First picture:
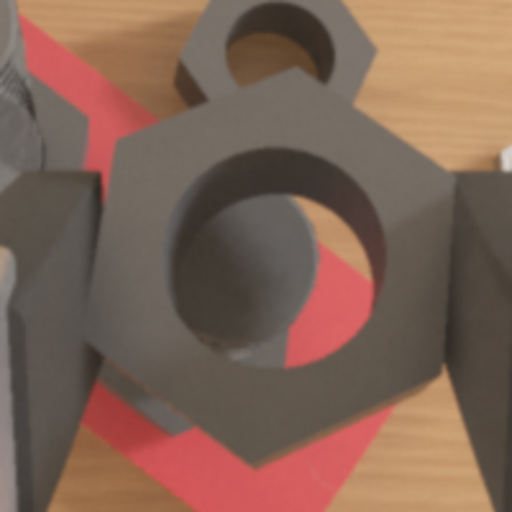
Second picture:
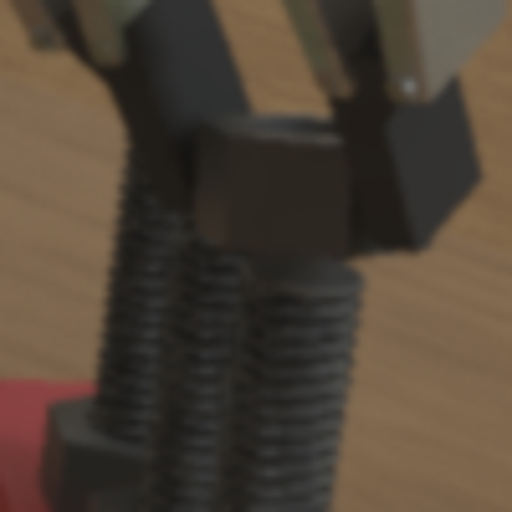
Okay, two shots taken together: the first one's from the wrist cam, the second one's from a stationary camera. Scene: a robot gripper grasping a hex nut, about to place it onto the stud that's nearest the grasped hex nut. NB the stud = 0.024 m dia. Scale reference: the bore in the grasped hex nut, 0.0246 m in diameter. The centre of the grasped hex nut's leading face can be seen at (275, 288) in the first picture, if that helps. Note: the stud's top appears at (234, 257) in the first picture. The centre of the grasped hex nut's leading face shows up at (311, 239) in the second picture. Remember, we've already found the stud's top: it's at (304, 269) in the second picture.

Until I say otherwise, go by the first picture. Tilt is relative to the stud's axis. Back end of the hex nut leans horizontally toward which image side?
Left
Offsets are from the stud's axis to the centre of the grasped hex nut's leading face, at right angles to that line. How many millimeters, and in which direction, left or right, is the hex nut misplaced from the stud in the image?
4.4 mm, right
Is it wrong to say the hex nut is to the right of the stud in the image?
No
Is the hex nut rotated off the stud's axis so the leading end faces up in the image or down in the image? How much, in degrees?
3° down
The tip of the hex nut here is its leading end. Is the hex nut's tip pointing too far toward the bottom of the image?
Yes
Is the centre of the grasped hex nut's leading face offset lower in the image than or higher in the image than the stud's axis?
Lower
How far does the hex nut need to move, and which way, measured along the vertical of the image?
5.1 mm toward the top
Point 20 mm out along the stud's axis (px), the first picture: (254, 229)
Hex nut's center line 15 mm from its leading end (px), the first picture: (275, 264)
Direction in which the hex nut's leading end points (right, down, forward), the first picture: [-0.06, 0.32, 0.95]
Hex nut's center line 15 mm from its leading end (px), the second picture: (315, 157)
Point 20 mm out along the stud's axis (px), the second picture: (319, 165)
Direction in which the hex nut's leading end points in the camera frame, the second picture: [-0.05, 0.99, 0.14]
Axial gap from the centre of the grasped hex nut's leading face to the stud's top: 7.9 mm
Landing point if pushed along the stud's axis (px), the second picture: (305, 280)
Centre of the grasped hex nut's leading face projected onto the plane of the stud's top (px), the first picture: (266, 296)
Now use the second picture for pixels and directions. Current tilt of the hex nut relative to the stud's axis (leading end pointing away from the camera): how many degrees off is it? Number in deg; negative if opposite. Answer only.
-7
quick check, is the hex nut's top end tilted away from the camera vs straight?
yes
